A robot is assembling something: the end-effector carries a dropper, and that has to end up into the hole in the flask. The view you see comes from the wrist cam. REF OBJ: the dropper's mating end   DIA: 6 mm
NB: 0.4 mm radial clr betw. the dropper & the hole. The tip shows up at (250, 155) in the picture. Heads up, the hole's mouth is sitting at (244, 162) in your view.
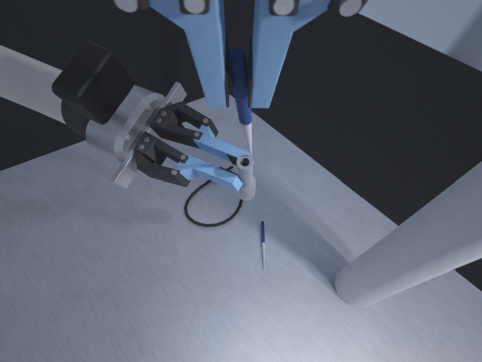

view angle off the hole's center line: 19°
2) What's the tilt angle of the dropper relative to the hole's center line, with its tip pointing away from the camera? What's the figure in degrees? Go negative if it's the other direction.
-1
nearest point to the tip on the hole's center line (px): (244, 161)
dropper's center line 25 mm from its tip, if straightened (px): (251, 142)
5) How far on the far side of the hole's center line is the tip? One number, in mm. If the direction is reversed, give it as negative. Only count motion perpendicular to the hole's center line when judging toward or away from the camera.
4.6
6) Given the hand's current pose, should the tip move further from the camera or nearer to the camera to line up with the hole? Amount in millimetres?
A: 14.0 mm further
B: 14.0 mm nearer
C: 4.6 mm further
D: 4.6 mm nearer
D
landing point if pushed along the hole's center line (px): (250, 156)
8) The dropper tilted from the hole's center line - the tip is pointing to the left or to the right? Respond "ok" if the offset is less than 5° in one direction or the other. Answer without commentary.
ok
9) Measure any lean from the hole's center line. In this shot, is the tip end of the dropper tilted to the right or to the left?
It's tilted to the right.
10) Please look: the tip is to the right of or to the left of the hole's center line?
right
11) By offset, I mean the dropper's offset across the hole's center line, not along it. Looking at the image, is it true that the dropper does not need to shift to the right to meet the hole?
Yes
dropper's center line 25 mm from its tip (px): (248, 141)
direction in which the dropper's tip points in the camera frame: [0.08, 0.28, 0.96]
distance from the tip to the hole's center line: 6.4 mm
